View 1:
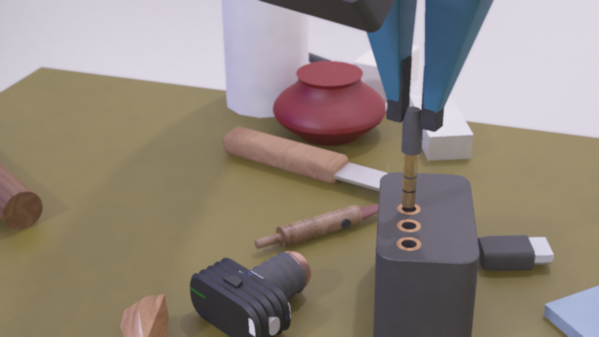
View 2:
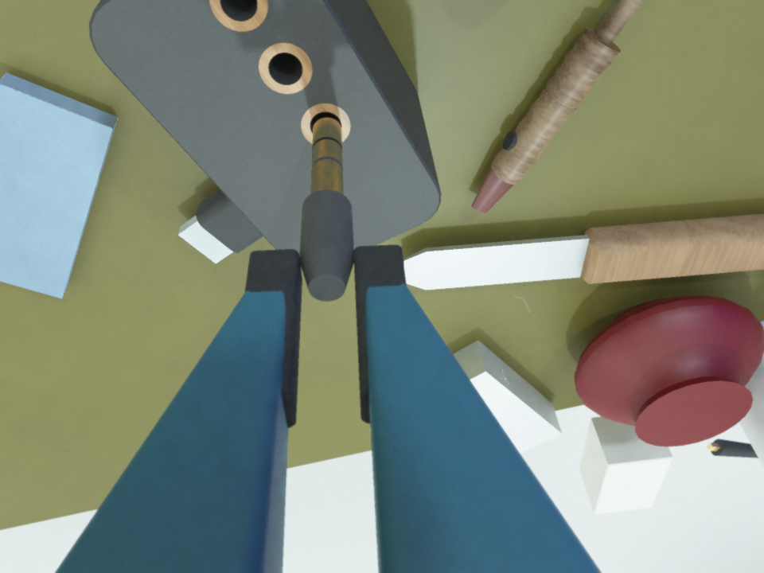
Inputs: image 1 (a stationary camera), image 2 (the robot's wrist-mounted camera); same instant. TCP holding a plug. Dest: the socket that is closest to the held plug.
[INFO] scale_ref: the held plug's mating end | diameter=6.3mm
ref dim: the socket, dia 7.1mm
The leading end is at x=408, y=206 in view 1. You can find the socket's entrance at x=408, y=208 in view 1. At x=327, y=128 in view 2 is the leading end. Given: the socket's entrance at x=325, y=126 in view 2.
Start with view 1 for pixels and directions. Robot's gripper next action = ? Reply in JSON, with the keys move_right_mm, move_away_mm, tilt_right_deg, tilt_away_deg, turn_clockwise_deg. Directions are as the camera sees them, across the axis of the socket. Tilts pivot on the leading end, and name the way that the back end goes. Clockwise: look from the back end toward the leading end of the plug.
{"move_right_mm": 0.4, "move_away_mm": 0.0, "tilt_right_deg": 0, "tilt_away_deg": 0, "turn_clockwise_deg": 0}
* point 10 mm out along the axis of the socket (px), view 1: x=409, y=190
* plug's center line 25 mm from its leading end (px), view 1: x=410, y=160
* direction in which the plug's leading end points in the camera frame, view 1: [0.01, 0.88, 0.48]
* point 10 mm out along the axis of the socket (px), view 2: x=326, y=150
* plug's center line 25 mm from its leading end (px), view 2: x=327, y=194
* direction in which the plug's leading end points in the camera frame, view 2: [-0.06, -0.69, 0.72]
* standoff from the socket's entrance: 1.3 mm
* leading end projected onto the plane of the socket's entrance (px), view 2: x=327, y=125
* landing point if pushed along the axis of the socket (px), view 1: x=408, y=208
